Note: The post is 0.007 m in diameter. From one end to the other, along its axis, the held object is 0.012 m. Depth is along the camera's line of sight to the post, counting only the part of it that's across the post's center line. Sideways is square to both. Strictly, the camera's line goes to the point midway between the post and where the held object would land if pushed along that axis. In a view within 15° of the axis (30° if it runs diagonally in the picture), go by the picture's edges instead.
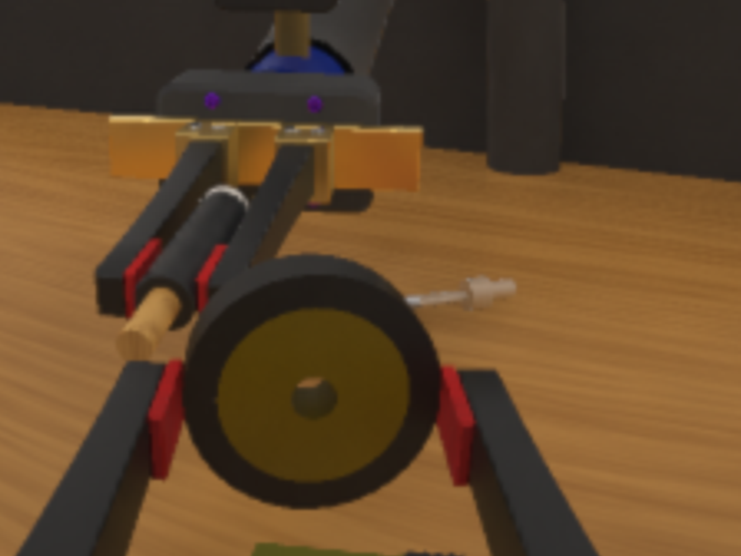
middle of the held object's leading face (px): [306, 368]
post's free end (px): [134, 347]
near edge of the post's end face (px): [140, 332]
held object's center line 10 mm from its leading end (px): [312, 393]
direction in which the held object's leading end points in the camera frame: [-0.14, -0.17, 0.98]
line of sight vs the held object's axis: 24°
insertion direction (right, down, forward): [0.10, -0.26, 0.96]
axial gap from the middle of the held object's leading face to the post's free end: 6.5 mm
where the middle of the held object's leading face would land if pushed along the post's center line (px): [310, 350]

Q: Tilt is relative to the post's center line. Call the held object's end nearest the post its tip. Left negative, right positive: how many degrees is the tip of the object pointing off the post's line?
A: -10°

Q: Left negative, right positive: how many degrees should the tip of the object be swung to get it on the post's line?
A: 10°

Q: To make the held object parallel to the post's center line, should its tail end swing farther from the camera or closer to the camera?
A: farther

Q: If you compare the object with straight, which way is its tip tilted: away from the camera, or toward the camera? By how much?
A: Away from the camera, 11 degrees

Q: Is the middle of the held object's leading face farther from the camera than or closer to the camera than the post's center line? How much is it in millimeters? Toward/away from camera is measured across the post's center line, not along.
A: closer, 15.0 mm
